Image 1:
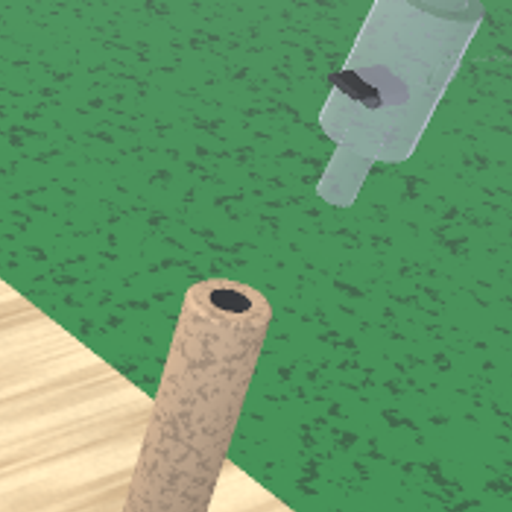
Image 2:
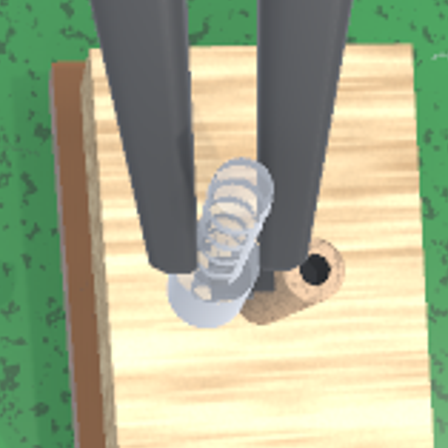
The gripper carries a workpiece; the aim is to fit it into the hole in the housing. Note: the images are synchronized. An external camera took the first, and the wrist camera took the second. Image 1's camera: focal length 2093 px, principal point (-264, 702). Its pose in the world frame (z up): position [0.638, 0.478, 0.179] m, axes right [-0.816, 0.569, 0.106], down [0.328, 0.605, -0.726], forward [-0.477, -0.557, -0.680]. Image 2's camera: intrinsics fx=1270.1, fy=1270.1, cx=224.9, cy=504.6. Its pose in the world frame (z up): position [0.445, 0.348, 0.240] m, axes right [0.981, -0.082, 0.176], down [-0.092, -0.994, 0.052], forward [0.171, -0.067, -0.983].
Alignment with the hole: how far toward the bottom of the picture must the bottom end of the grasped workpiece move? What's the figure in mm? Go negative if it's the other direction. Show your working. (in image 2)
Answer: Tip at (201, 301), hole at (315, 269)
Gap along the axis ≈ 5.5 mm
Pushed straight in, it lands at (195, 306)
Its miss has a component of 39.0 px toward the bottom of the picture
Scale that way ≈ 7.6 px/mm
Offset = 39.0 / 7.6 = 5.1 mm
Answer: -5.1
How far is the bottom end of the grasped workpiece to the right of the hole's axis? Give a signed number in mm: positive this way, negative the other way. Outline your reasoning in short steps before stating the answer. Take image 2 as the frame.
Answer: Tip at (201, 301), hole at (315, 269)
Gap along the axis ≈ 5.5 mm
Pushed straight in, it lands at (195, 306)
Its miss has a component of 120.0 px to the left
Scale that way ≈ 7.39 px/mm
Offset = 120.0 / 7.39 = 16.2 mm
Answer: -16.2
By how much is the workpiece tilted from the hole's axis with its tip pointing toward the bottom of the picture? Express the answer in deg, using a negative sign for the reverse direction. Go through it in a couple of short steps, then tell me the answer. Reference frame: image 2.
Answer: Tip at (201, 301)
30 mm back along its center line: (223, 242)
If it were straight, that would be at (247, 271)
The difference has a component of 29.3 px toward the top of the picture
At about 9.7 px/mm, that's 29.3 / 9.7 = 3.0 mm
Its rear end leans asin(3.0 / 30) = 6° that way, so its tip points toward the bottom of the picture
Answer: +6
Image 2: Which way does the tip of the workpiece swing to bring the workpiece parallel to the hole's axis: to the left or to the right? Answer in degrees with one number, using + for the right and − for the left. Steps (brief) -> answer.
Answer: Tip at (201, 301)
30 mm back along its center line: (223, 242)
If it were straight, that would be at (247, 271)
The difference has a component of 23.4 px to the left
At about 9.46 px/mm, that's 23.4 / 9.46 = 2.5 mm
Its rear end leans asin(2.5 / 30) = 5° that way, so its tip points to the right
Answer: -5
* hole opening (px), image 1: (230, 300)
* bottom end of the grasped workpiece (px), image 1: (334, 196)
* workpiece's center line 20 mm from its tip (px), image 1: (424, 16)
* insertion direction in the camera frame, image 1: [-0.11, 0.73, 0.68]
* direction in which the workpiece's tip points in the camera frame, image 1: [-0.23, 0.68, 0.70]
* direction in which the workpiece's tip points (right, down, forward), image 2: [-0.09, 0.05, 0.99]
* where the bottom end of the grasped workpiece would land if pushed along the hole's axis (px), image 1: (318, 244)
